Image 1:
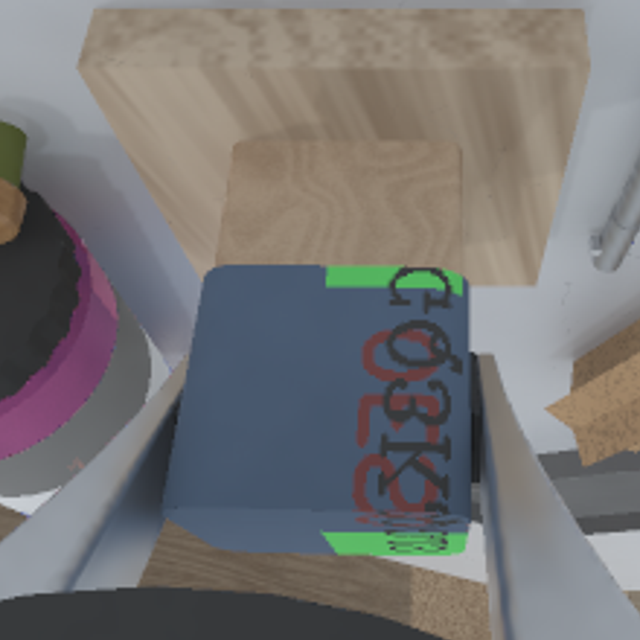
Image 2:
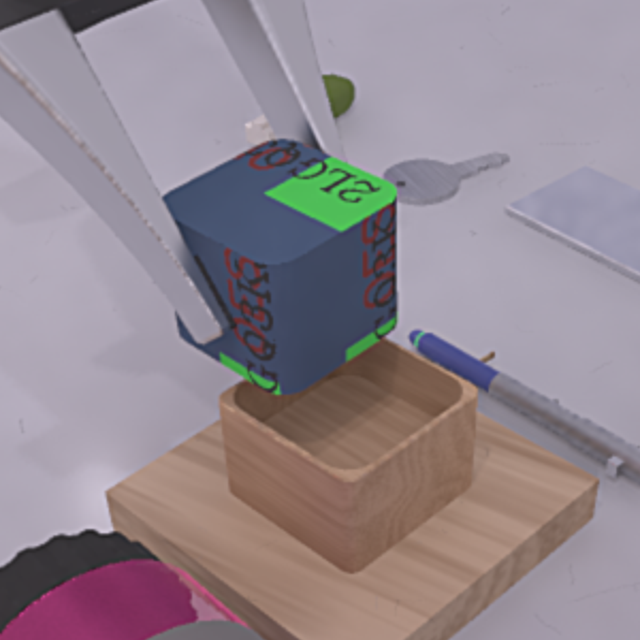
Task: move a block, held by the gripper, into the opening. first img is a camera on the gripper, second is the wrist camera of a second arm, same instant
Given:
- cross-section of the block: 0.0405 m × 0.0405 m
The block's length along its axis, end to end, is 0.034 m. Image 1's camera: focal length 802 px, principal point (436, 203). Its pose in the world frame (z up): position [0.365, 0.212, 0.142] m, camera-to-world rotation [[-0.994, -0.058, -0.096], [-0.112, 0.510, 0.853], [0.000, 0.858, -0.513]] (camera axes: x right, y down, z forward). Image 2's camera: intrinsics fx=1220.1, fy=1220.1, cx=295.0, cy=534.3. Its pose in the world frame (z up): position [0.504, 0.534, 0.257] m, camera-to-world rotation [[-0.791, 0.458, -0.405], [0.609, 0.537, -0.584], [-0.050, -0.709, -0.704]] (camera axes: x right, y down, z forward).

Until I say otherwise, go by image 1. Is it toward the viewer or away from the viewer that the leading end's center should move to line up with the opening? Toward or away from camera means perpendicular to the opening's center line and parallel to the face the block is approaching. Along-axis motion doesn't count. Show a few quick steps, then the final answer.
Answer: Image 1: leading end at (346, 319), opening at (348, 326)
Image 2: leading end at (287, 325), opening at (347, 393)
Let g be the gap along the axis, d the offset away from image 1's camera, and s the offset to the right in image 1
s ≈ -0.5 mm
In image 1 it looks -1.1 mm out along the axis: 0.93 g + 0.37 d = -1.1
In image 2 it looks 16.3 mm out along the axis: 0.79 g - 0.49 d + 0.38 s = 16.3
Solving: g = 7.4 mm, d = -21.7 mm
=> Away
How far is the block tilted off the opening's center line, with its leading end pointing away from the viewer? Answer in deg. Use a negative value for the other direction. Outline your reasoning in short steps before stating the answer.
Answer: If it were straight, the block would be seen about 68° from end-on
It's seen about 68° from end-on
Its back end leans 68 - 68 = 0°
=> 0
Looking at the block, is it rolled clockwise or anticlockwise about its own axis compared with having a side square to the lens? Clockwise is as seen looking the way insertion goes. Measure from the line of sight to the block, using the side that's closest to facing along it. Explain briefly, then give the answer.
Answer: Across its leading end, its midline runs from (225, 317) to (467, 321)
Square to the camera, that would run from (222, 311) to (465, 327)
So it's rolled about 7° anticlockwise
=> Anticlockwise
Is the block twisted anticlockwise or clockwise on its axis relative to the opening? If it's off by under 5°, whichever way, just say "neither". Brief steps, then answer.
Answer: Across its leading end, its midline runs from (225, 317) to (467, 321)
Matched to the opening, that would run from (225, 317) to (467, 321)
So it's rolled about 0°
=> neither
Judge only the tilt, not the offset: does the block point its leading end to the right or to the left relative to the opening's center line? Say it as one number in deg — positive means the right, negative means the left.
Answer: 1
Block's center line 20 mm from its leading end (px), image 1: (336, 440)
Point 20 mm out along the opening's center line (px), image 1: (342, 429)
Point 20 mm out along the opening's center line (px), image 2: (345, 320)
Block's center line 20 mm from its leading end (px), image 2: (281, 252)
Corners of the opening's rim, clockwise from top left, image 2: (220, 396), (346, 319), (476, 389), (349, 479)
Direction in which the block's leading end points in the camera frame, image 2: [0.06, 0.70, 0.71]
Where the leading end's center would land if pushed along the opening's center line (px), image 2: (289, 351)
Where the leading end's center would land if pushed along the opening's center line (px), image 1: (348, 278)
